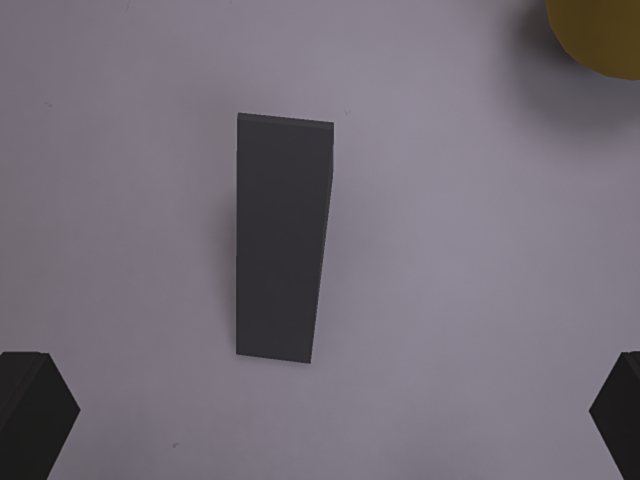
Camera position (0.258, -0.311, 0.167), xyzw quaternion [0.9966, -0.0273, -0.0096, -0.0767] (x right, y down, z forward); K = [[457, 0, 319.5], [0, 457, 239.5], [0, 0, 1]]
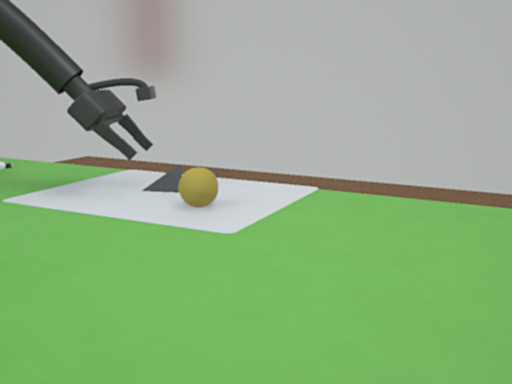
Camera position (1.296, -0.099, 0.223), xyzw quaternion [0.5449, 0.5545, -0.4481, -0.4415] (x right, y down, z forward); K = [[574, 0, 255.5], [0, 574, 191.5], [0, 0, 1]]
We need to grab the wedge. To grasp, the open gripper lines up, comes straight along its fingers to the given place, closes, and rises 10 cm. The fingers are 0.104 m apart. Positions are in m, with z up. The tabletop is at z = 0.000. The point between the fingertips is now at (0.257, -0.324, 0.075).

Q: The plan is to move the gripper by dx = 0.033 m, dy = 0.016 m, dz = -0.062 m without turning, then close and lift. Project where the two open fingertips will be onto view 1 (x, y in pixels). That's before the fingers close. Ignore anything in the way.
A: (272, 299) and (587, 298)

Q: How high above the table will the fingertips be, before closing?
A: 0.013 m

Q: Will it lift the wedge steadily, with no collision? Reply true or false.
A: false

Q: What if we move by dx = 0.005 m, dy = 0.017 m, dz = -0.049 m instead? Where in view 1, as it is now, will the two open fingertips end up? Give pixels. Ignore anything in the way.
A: (175, 298) and (517, 297)

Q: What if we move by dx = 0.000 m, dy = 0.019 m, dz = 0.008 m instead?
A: (45, 285) and (614, 282)
